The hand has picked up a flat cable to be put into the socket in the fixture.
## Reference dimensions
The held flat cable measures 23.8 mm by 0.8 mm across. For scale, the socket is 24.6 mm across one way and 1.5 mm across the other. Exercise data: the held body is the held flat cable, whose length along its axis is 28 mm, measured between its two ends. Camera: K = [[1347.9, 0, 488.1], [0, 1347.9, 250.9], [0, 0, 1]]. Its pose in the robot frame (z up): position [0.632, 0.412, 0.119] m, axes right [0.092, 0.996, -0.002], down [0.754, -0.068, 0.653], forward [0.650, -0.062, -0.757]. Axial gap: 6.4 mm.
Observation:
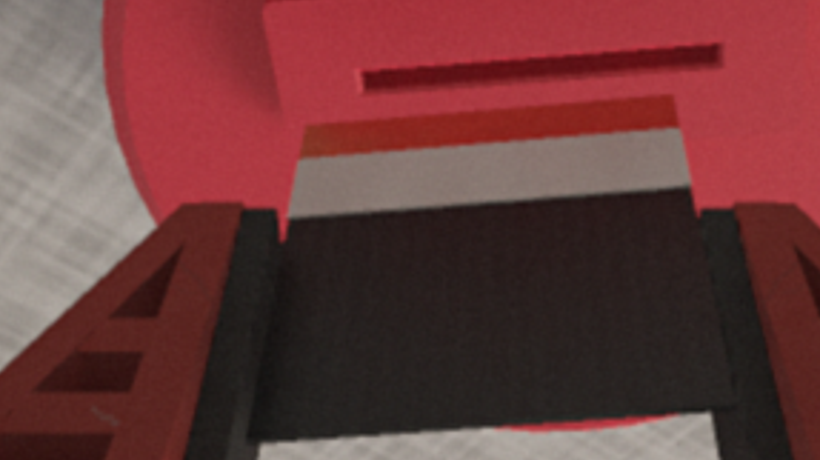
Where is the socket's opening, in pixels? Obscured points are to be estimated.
[538, 69]
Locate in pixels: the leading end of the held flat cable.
[488, 114]
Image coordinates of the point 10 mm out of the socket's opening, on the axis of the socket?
[541, 145]
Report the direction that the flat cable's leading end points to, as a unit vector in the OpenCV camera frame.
[0.00, -0.62, 0.79]
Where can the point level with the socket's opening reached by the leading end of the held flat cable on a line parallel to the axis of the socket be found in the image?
[489, 67]
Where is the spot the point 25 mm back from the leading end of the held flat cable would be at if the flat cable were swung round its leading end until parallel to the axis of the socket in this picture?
[483, 370]
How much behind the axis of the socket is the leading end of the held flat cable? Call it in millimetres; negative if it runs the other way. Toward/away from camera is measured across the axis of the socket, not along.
-0.2
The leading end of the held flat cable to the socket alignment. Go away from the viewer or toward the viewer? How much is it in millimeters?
away, 0.2 mm
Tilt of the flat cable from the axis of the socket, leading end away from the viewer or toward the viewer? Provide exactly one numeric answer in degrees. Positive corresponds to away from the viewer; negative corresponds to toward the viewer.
-2
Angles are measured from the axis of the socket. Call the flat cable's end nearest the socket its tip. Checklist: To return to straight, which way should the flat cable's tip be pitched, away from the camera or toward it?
The tip should be pitched 2° away from the camera.
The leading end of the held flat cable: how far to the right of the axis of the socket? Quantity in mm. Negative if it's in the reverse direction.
-3.4
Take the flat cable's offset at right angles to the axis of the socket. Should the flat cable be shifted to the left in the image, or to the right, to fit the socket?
It should be shifted to the right.
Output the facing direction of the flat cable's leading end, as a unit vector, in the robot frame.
[0.05, -0.01, -1.00]
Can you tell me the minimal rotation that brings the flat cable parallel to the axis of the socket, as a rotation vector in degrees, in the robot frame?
[0, -2, 0]
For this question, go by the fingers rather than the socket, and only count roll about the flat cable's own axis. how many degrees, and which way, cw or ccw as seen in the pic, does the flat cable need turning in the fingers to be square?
6° cw
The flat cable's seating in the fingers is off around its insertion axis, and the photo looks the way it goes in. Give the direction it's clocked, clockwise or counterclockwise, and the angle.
counterclockwise, 6°
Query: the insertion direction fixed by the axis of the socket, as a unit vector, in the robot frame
[0.08, 0.00, -1.00]
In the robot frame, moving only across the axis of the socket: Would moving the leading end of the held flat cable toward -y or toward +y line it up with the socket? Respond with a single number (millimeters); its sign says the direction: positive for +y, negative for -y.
+3.4
